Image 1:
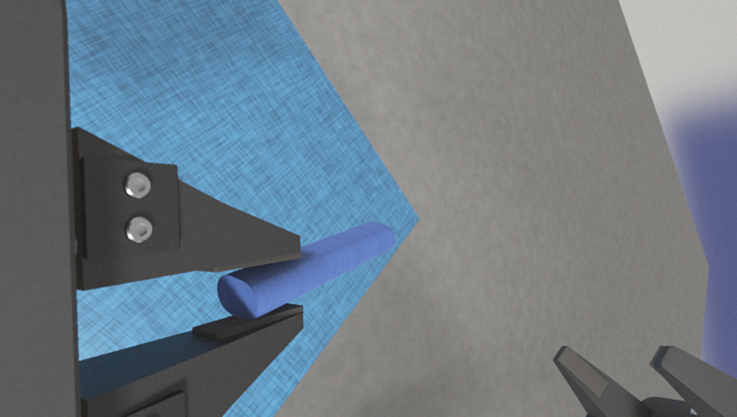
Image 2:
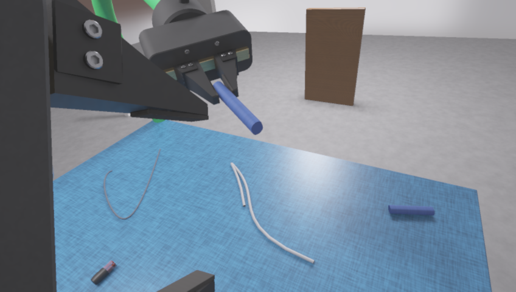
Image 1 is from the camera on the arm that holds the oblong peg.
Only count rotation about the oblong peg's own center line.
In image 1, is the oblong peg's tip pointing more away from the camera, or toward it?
away
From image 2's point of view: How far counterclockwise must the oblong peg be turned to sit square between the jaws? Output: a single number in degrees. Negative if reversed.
-13
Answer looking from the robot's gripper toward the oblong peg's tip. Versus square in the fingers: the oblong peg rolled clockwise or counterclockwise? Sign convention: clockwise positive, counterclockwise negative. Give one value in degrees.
+13
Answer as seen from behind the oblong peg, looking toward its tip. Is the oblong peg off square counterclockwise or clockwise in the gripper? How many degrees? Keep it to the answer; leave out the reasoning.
13° clockwise
